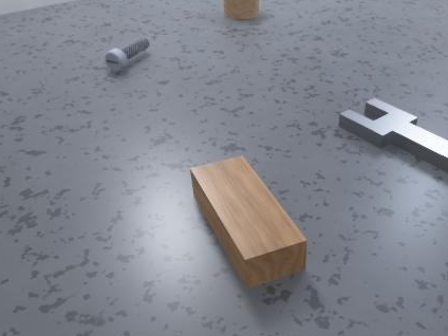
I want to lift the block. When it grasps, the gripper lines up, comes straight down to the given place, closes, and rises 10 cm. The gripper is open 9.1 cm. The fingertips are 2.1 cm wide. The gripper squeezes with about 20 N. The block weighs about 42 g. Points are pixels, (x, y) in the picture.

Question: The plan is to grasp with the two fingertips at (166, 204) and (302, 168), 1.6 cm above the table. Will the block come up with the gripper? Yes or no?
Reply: Yes
